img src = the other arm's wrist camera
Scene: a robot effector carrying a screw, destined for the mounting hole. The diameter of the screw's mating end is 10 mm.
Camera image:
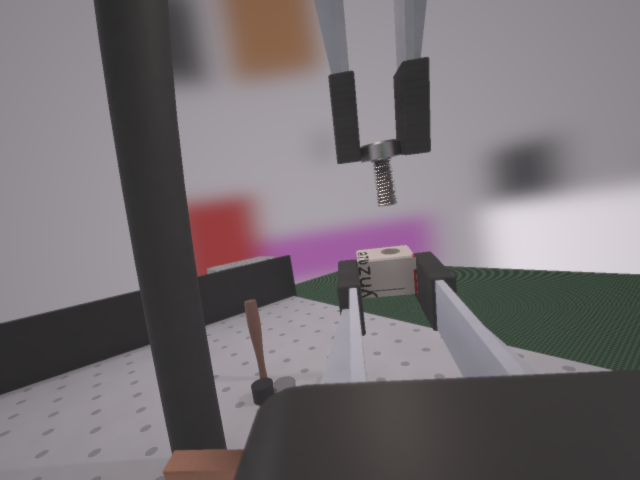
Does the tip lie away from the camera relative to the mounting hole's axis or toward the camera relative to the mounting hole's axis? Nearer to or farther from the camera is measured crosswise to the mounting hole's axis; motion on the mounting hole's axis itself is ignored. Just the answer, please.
Toward
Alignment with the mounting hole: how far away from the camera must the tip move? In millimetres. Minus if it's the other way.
13
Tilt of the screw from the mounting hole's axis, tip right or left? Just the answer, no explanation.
Right
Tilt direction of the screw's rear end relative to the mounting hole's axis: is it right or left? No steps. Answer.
Left
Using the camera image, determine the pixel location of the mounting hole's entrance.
(390, 251)
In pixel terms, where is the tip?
(387, 204)
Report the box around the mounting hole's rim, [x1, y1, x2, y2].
[380, 248, 400, 254]
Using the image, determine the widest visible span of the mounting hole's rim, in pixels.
20 px
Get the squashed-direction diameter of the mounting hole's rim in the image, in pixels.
6 px
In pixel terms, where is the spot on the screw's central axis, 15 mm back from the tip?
(383, 174)
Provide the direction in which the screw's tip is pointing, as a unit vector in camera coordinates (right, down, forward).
[0.18, 0.96, 0.19]
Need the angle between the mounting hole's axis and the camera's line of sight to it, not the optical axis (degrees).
72°
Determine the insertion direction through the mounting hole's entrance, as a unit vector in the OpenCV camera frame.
[0.15, 0.96, 0.25]
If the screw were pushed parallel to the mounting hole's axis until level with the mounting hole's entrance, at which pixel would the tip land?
(391, 259)
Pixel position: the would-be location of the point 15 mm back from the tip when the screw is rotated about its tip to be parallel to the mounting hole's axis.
(384, 173)
